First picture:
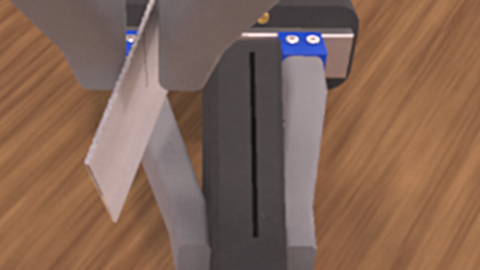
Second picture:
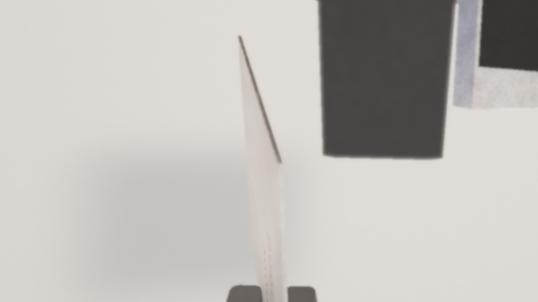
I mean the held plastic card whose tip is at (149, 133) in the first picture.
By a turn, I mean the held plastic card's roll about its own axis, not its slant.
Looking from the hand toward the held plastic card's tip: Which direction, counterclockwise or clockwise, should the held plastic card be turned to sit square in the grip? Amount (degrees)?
Counterclockwise, 20°
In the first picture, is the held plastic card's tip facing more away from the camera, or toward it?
Away
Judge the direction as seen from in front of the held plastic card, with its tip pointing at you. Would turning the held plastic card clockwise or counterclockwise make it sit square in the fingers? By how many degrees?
Clockwise, 20°
